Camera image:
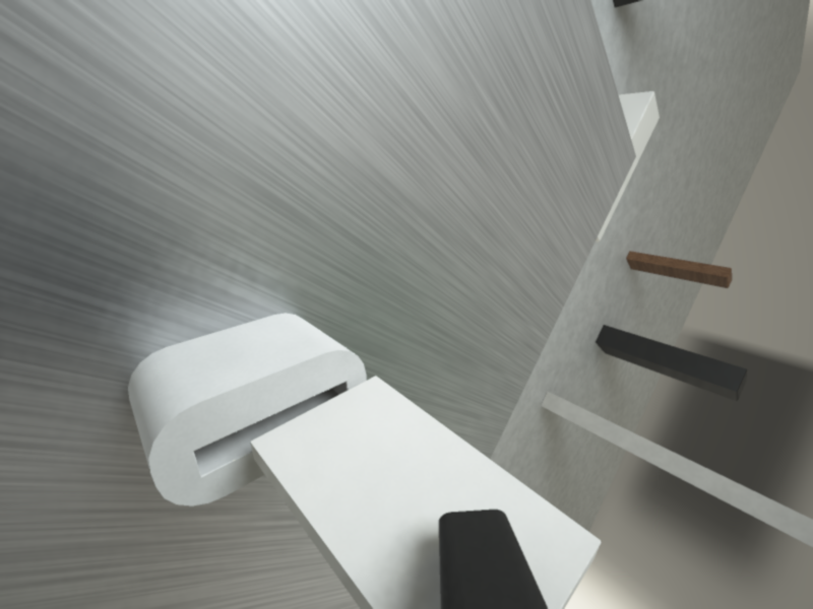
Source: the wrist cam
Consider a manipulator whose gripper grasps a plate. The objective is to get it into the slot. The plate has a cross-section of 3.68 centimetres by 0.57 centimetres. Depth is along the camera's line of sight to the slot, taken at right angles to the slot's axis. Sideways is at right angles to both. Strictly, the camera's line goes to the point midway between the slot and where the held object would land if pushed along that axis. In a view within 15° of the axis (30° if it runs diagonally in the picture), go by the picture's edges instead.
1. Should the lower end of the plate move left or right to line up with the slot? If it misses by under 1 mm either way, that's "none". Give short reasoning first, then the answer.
Tip at [320, 412], slot at [281, 424]
Gap along the axis ≈ 1.3 mm
Pushed straight in, it lands at [318, 410]
Its miss has a component of 36.1 px right
Scale that way ≈ 4.22 px/mm
Offset = 36.1 / 4.22 = 8.6 mm
Answer: left

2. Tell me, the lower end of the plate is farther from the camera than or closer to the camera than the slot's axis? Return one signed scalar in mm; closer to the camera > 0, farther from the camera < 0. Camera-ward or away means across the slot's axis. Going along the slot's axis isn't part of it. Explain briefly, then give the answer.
Tip at [320, 412], slot at [281, 424]
Gap along the axis ≈ 1.3 mm
Pushed straight in, it lands at [318, 410]
Its miss has a component of 15.1 px farther from the camera
Scale that way ≈ 2.92 px/mm
Offset = 15.1 / 2.92 = 5.2 mm
Answer: -5.2

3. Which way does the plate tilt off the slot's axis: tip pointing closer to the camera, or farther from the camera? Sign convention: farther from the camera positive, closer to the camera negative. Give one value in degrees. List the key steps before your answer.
If it were straight, the plate would be seen about 43° from end-on
It's seen about 49° from end-on
Its tail end leans 49 - 43 = 6° farther from the camera, so its tip points closer to the camera
Answer: -6

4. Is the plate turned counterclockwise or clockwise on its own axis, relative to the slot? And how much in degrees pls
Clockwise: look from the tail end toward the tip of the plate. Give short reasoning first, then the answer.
Across its tip, its midline runs from [251, 450] to [375, 383]
Matched to the slot, that would run from [251, 450] to [375, 383]
So it's rolled about 0°
Answer: 0°
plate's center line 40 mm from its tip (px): [432, 521]
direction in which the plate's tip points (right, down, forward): [-0.69, -0.35, 0.64]
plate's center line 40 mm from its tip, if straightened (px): [425, 515]
